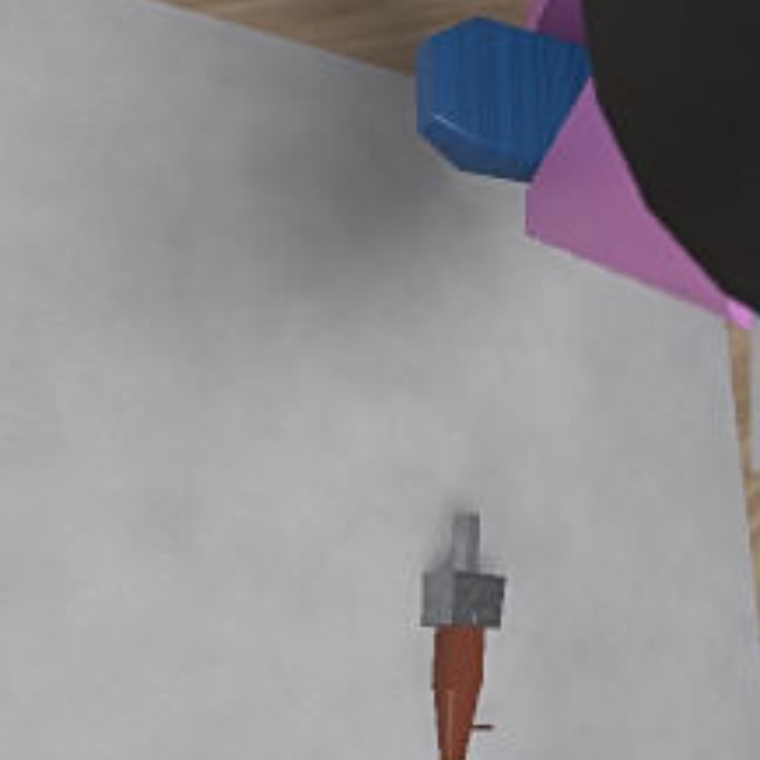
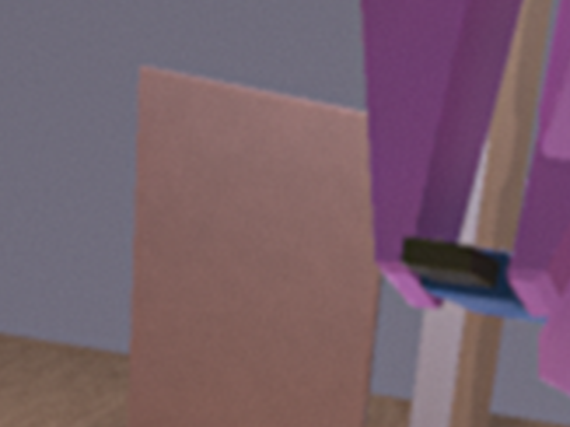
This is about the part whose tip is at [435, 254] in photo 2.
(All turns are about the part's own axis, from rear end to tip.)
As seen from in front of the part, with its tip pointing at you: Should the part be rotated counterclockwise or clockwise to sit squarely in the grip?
Counterclockwise
